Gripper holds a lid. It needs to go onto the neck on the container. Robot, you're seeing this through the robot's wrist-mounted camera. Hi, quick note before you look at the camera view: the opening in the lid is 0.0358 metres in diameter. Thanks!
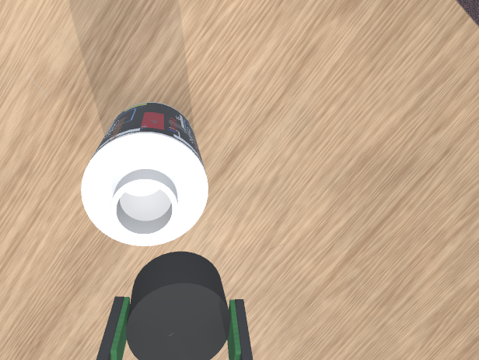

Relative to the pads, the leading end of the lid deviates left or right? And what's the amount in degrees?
left, 5°
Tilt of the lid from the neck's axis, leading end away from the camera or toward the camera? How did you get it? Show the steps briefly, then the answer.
If it were straight, the lid would be seen about 42° from end-on
It's seen about 36° from end-on
Its tail end leans 42 - 36 = 6° toward the camera, so its leading end points away from the camera
Answer: away
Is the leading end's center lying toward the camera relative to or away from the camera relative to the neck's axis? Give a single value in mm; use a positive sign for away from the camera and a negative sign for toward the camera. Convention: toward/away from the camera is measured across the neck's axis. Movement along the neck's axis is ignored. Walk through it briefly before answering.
Leading end at (177, 291), neck at (144, 210)
Gap along the axis ≈ 34.9 mm
Pushed straight on, it lands at (175, 244)
Its miss has a component of 35.1 px away from the camera
Scale that way ≈ 1.65 px/mm
Offset = 35.1 / 1.65 = 21.3 mm
Answer: 21.3
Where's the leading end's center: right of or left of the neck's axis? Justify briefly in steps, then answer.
Leading end at (177, 291), neck at (144, 210)
Gap along the axis ≈ 34.9 mm
Pushed straight on, it lands at (175, 244)
Its miss has a component of 31.8 px right
Scale that way ≈ 1.91 px/mm
Offset = 31.8 / 1.91 = 16.6 mm
Answer: right
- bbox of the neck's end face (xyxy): [111, 180, 177, 238]
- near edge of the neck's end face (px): (144, 180)
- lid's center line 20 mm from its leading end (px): (179, 324)
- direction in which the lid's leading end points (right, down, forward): [-0.16, -0.23, 0.96]
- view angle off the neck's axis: 29°
